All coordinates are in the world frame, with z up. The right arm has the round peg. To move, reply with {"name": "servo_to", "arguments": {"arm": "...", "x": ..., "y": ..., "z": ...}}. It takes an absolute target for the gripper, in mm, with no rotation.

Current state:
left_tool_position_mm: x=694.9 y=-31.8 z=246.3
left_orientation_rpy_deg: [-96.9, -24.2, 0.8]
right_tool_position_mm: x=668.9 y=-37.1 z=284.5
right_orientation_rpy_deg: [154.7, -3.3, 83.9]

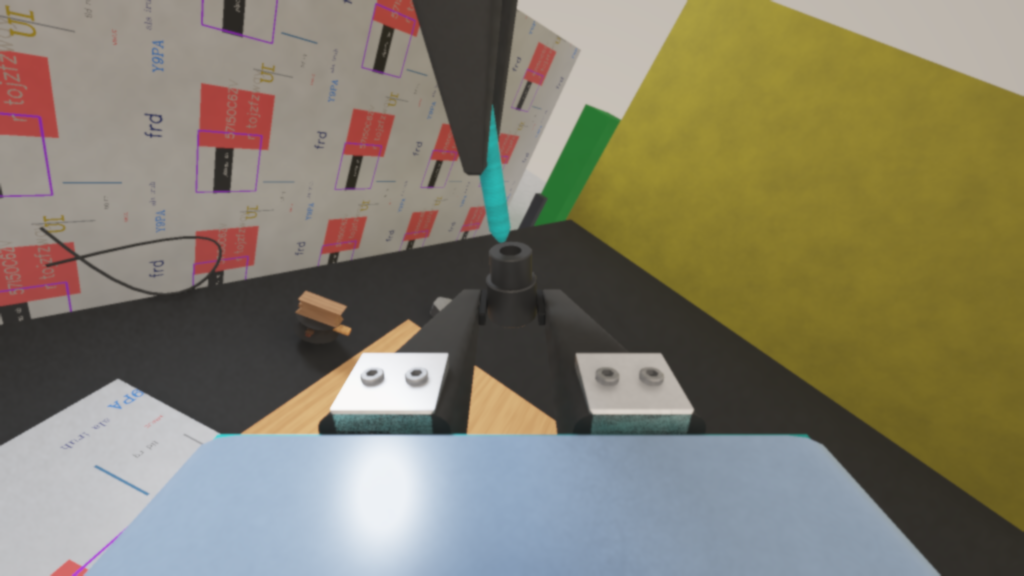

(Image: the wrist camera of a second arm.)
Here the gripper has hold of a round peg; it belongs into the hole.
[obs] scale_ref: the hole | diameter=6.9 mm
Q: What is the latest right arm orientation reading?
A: [154.7, -3.3, 83.9]
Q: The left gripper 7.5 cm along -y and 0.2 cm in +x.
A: {"name": "servo_to", "arguments": {"arm": "left", "x": 696.9, "y": -106.8, "z": 246.3}}
